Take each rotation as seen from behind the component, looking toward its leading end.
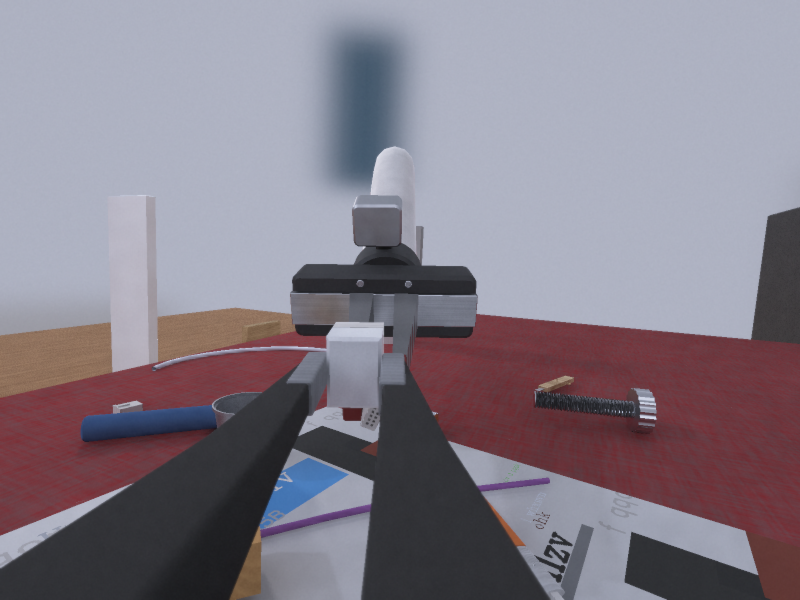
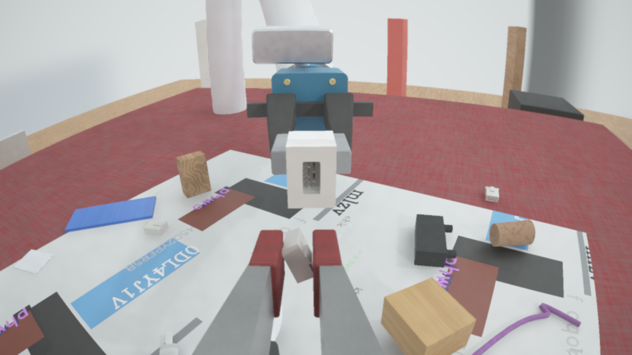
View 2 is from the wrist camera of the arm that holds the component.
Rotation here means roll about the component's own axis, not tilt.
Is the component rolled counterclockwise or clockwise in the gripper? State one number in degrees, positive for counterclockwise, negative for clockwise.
23.6
